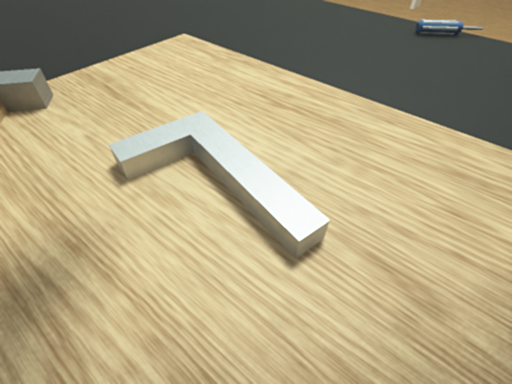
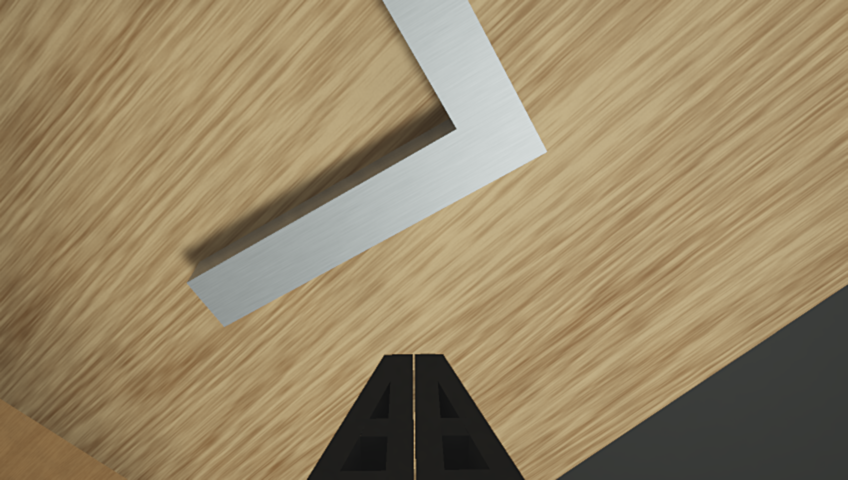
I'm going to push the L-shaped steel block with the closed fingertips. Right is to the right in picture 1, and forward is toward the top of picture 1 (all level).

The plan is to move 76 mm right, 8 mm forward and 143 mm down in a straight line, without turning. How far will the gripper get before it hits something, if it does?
All the way
